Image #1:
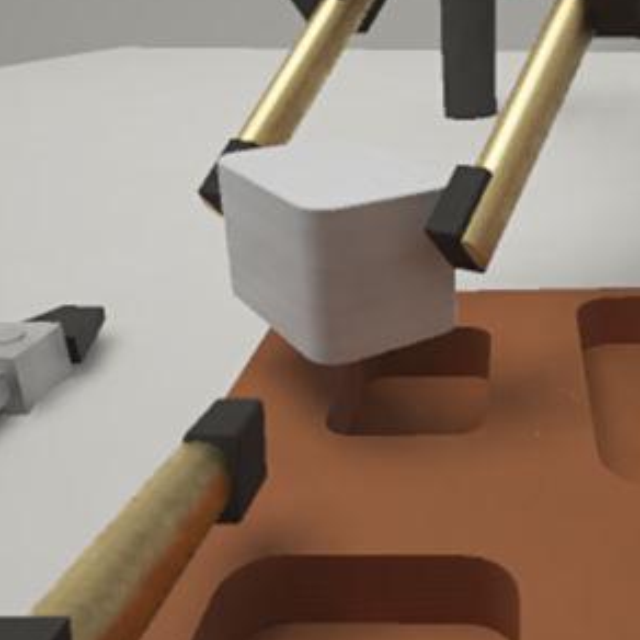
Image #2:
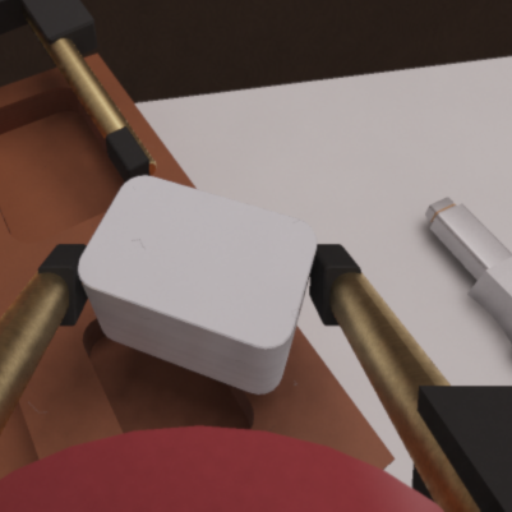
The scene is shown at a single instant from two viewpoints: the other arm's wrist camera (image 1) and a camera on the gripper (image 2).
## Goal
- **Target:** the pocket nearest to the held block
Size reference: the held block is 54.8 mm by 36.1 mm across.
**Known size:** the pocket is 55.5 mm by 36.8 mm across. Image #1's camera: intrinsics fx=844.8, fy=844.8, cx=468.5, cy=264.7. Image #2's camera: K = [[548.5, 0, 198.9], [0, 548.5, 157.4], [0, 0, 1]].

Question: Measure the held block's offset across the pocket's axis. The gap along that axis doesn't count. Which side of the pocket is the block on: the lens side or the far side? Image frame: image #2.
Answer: the far side
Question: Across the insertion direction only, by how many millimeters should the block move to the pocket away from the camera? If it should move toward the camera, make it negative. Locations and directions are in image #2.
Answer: -10.7 mm
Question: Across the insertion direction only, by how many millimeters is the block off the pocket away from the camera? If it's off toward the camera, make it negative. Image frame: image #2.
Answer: +10.7 mm
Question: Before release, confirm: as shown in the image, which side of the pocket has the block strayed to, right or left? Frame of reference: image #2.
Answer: Right
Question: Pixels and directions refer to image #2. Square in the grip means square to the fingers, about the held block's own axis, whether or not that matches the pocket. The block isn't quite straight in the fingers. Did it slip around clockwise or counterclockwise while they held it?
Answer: It slipped around clockwise, 21 degrees.
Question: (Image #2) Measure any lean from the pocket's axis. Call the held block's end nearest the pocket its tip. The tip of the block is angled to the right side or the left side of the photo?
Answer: It is angled to the right side.
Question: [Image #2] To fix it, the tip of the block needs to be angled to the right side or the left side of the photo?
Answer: It needs to be angled to the left side.
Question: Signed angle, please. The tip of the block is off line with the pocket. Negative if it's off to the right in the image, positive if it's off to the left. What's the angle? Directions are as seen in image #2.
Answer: -2°
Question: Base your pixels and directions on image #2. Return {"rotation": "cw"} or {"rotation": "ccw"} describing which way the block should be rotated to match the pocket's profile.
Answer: {"rotation": "cw"}
